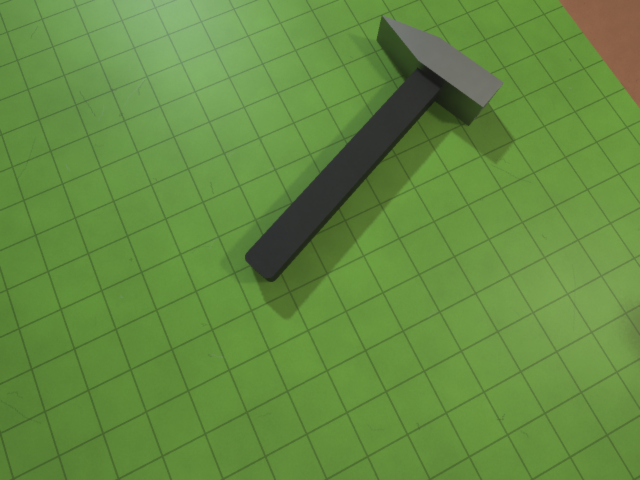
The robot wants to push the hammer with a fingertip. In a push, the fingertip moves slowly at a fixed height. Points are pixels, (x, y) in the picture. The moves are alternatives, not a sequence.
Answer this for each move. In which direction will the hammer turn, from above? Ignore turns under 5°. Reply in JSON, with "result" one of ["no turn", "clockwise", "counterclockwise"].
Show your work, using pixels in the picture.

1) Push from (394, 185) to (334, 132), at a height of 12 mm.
Center of mass: (431, 83)
Looking along the push, its line passes 65 mm left of the center of mass.
Pushing on the left turns it clockwise.
Answer: {"result": "clockwise"}

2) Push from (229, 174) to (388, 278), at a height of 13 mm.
Center of mass: (431, 83)
Looking along the push, its line passes 115 mm right of the center of mass.
Pushing on the right turns it counterclockwise.
Answer: {"result": "counterclockwise"}

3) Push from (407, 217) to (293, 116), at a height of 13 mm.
Center of mass: (431, 83)
Looking along the push, its line passes 74 mm left of the center of mass.
Pushing on the left turns it clockwise.
Answer: {"result": "clockwise"}
